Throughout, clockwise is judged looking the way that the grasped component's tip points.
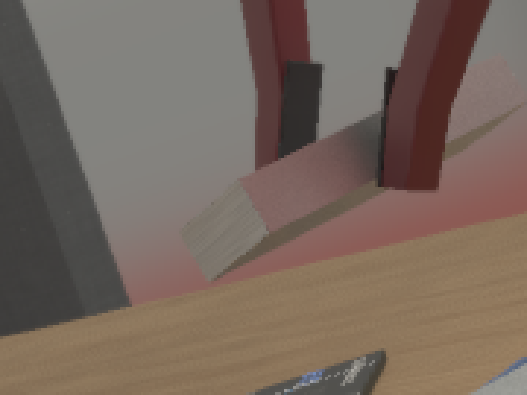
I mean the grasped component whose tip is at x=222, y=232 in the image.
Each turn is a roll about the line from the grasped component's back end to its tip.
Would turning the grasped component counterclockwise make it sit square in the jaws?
yes
